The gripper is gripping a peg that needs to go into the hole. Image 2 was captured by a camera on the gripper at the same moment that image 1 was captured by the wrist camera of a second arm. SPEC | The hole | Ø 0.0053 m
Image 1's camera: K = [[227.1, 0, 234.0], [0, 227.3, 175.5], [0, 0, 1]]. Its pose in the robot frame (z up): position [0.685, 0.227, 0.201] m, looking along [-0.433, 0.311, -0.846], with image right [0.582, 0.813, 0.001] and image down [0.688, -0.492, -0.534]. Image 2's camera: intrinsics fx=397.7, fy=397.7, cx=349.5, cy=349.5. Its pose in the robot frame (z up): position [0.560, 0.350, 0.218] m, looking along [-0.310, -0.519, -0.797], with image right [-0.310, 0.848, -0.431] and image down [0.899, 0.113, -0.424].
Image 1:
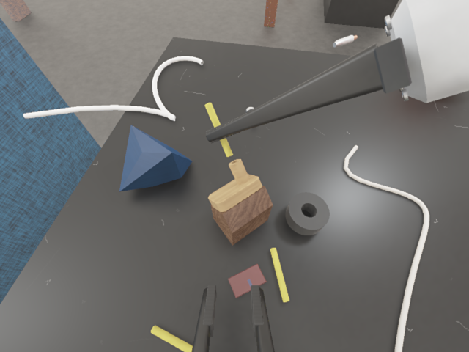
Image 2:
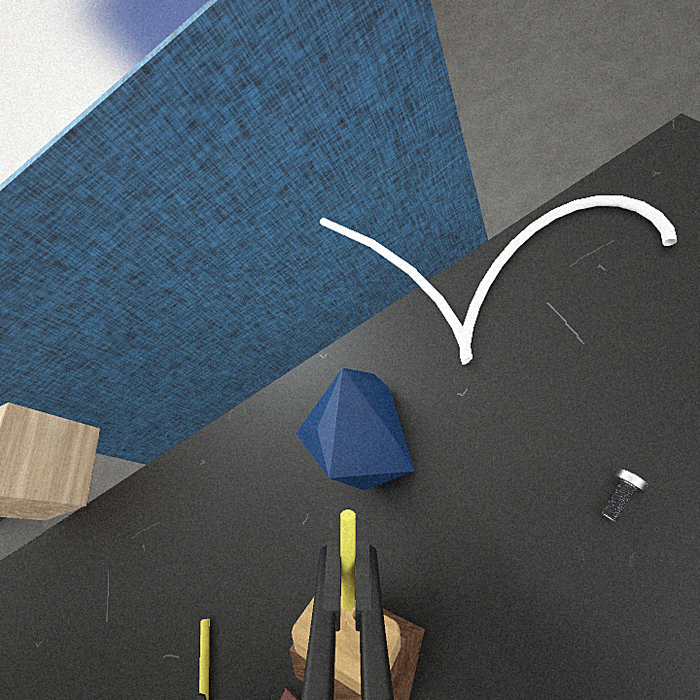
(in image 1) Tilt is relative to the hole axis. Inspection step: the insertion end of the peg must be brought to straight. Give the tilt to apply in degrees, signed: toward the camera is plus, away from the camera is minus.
-6°
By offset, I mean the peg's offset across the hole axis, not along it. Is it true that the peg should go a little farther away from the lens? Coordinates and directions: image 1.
Yes
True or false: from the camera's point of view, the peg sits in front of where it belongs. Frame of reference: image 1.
True
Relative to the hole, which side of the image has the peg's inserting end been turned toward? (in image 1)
Left
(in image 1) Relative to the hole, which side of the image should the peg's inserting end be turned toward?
Right
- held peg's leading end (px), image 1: (230, 155)
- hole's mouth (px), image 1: (234, 161)
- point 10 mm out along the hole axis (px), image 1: (229, 150)
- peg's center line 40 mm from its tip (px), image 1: (208, 104)
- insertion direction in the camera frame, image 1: [0.40, 0.86, 0.31]
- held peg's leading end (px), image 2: (348, 605)
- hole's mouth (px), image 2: (359, 614)
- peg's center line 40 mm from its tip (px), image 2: (348, 516)
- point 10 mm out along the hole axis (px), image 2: (357, 595)
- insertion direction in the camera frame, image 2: [0.10, 0.93, 0.36]
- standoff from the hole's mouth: 7 mm
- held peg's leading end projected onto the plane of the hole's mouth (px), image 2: (350, 618)
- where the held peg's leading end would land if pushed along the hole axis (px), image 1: (233, 163)
